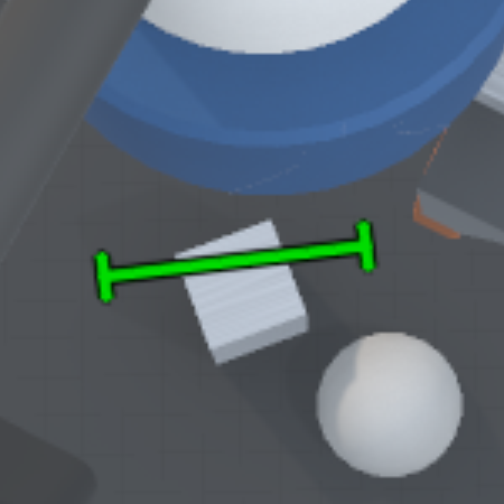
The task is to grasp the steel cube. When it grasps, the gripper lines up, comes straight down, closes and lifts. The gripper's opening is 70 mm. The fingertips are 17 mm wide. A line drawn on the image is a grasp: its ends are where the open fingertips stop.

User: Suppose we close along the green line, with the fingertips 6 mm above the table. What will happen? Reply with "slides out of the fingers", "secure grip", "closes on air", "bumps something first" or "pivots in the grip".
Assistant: secure grip
